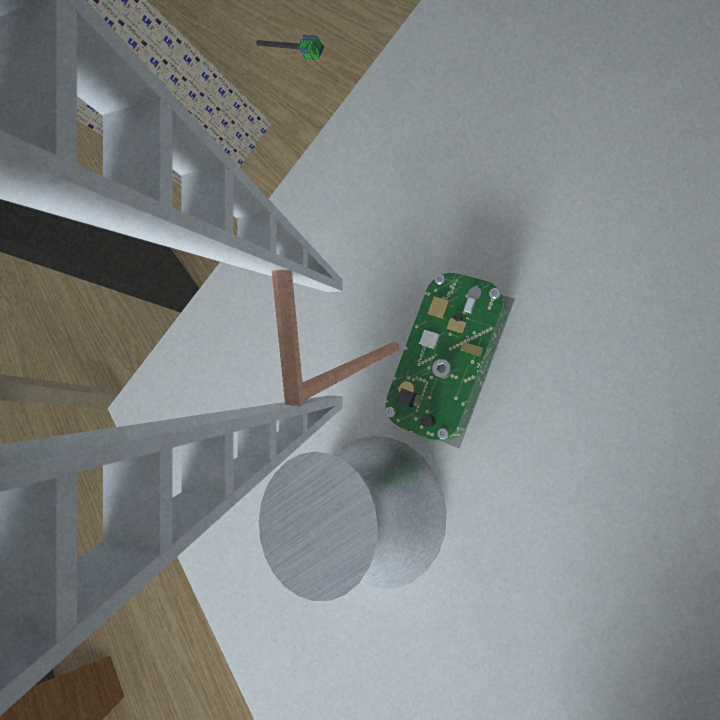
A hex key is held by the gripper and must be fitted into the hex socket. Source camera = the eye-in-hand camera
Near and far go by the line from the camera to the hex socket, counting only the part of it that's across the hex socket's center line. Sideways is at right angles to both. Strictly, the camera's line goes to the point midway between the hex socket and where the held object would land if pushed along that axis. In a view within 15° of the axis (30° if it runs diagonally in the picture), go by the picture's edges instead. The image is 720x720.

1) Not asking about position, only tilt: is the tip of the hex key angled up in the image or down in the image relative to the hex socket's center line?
up

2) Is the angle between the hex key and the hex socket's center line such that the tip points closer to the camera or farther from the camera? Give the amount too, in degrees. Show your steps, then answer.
Tip at [394, 346]
50 mm back along its center line: [344, 371]
If it were straight, that would be at [338, 315]
The difference has a component of 29.0 px closer to the camera
At about 3.11 px/mm, that's 29.0 / 3.11 = 9.3 mm
Its tail end leans asin(9.3 / 50) = 11° that way, so its tip points farther from the camera
So: farther, 11°

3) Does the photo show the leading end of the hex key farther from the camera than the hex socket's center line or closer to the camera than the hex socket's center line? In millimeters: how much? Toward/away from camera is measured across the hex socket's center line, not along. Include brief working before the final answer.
Tip at [394, 346], hex socket at [441, 368]
Gap along the axis ≈ 57.7 mm
Pushed straight in, it lands at [431, 367]
Its miss has a component of 8.2 px farther from the camera
Scale that way ≈ 1.95 px/mm
Offset = 8.2 / 1.95 = 4.2 mm
So: farther, 4.2 mm

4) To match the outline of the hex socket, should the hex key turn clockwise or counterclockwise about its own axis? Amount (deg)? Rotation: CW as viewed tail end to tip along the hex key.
Hard to tell from this view: somewhere between 43° clockwise and 15° clockwise. I'd look again from closer, or from another side.

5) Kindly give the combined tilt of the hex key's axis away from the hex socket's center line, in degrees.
18°
